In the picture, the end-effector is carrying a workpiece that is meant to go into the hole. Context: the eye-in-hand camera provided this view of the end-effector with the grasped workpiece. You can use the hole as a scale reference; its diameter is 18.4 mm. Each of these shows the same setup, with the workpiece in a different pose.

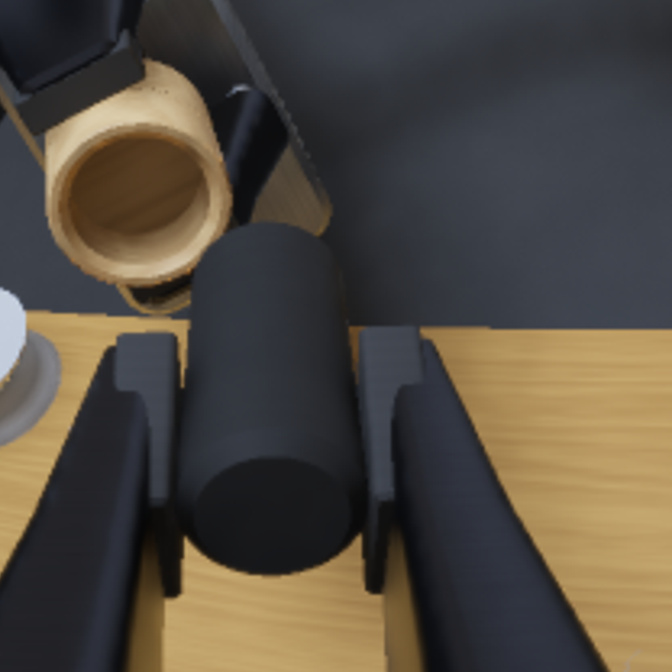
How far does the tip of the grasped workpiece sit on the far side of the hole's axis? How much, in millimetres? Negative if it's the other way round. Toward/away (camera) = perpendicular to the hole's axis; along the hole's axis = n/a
3

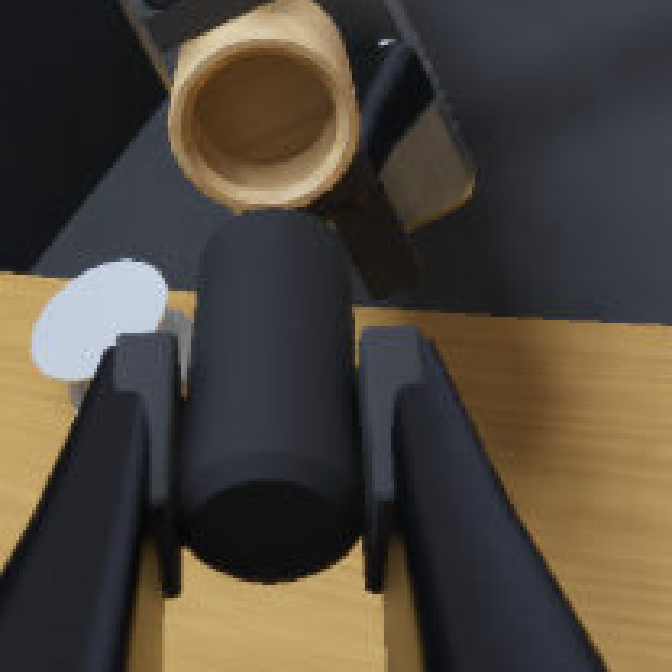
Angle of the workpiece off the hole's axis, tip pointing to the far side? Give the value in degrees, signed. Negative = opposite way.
-8.1
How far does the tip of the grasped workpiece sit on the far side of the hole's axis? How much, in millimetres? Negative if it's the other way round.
9

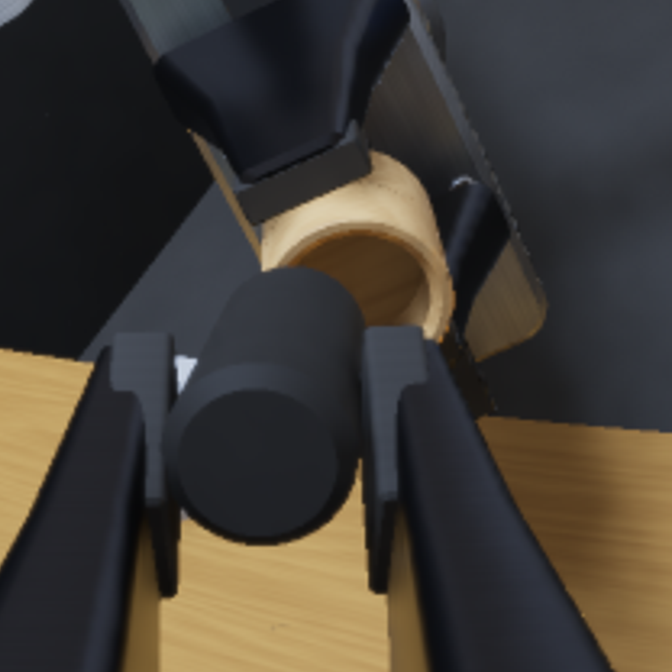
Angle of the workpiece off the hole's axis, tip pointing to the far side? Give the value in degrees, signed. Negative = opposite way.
13.8
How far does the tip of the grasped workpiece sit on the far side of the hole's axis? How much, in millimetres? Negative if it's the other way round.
-2

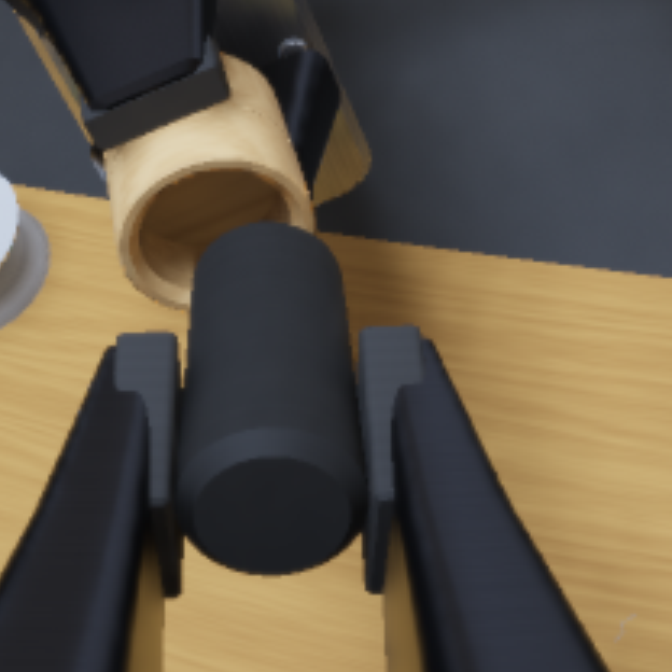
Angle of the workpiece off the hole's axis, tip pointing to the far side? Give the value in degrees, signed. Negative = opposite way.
13.0
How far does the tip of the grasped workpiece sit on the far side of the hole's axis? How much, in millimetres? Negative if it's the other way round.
2

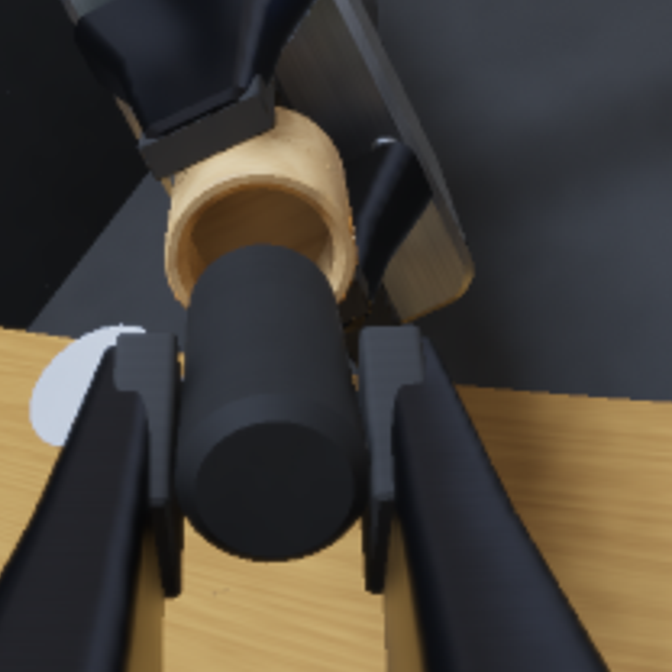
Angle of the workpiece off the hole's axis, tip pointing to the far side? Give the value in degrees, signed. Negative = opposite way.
6.6
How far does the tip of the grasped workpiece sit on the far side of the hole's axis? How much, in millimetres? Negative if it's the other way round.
0

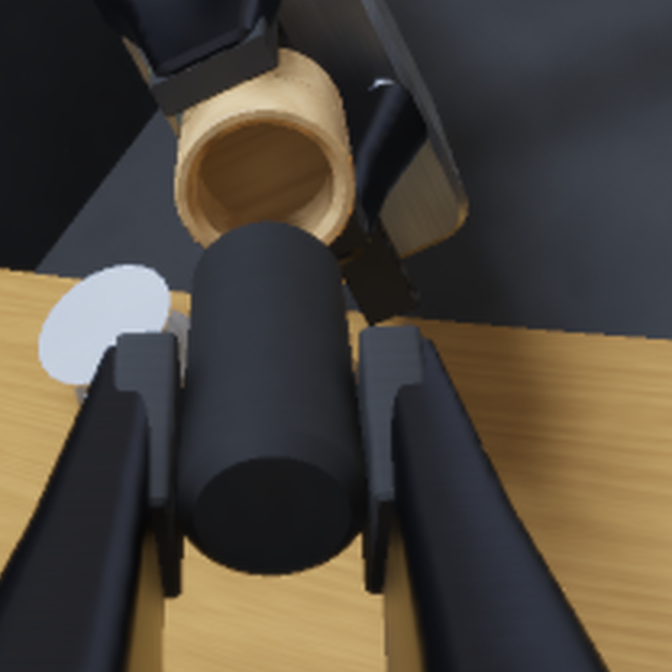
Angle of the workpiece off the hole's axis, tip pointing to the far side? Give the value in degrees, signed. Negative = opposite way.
0.0
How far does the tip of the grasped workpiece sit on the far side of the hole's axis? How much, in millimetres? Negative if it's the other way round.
0
